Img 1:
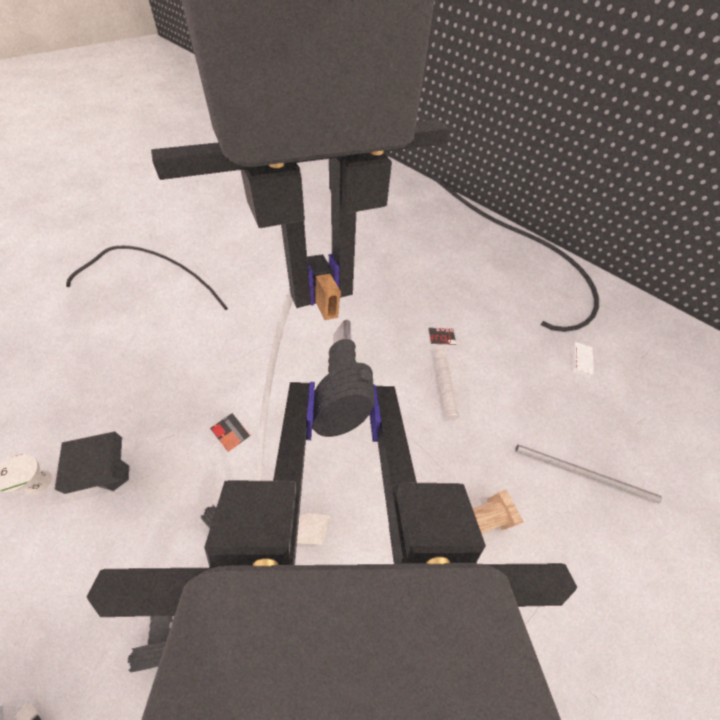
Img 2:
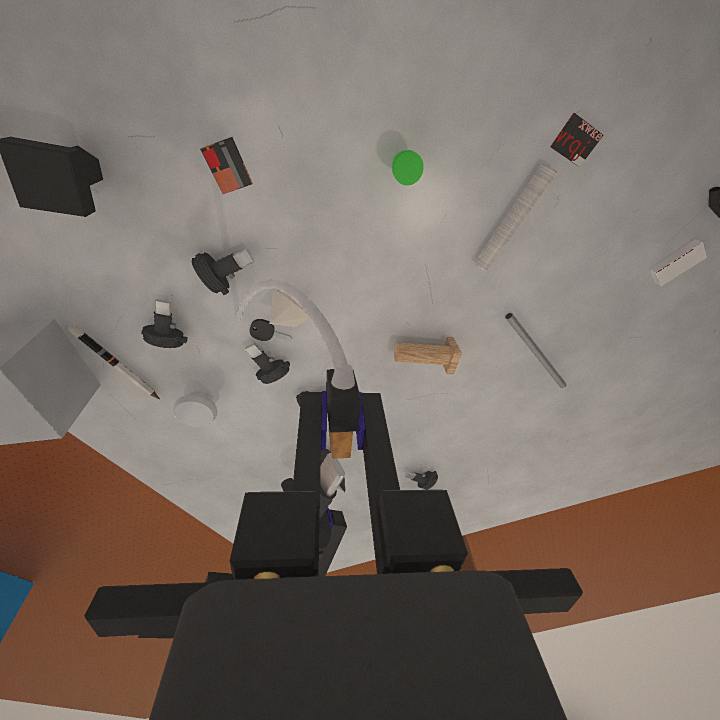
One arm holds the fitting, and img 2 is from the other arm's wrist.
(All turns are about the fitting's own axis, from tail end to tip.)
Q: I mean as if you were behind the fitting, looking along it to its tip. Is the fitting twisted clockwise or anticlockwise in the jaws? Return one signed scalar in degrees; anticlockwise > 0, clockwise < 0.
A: -23

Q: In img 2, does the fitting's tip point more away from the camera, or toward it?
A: toward
